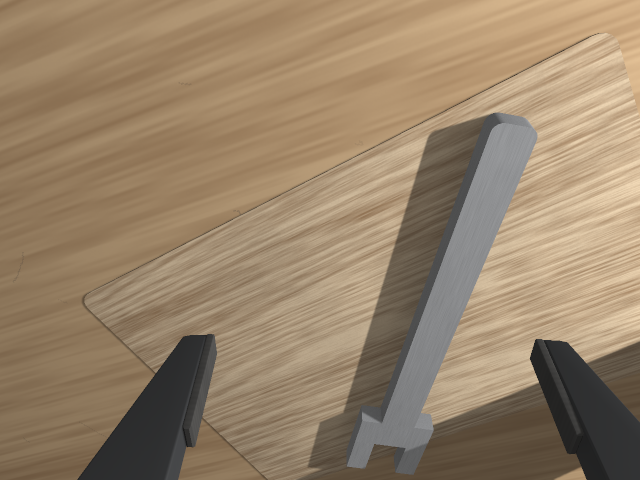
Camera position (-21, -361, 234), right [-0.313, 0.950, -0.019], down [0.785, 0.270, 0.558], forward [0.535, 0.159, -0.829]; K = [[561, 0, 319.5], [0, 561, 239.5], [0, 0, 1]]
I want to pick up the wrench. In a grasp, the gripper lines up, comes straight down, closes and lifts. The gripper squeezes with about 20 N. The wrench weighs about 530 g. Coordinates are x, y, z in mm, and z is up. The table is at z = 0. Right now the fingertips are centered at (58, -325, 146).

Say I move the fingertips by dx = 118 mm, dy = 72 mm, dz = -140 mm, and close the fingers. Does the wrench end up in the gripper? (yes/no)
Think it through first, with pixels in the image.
Open fingertips: (341, 340) and (463, 342)
Their height above the table: 6 mm
Way in: clear.
The fingers overlap it by 6 mm from their tips.
Width at the pads: 21 mm
Once gripped, the pads press on it about 10° from head-on.
Weight: about 530 g
Center of mass: (426, 343), 2 mm horizontally from the middle of where it's gripped
The pads can hold that.
Answer: yes

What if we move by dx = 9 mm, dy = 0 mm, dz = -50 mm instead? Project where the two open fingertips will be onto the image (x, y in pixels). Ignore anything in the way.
(238, 246) and (466, 249)

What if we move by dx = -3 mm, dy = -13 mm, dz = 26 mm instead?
(121, 418) and (519, 425)
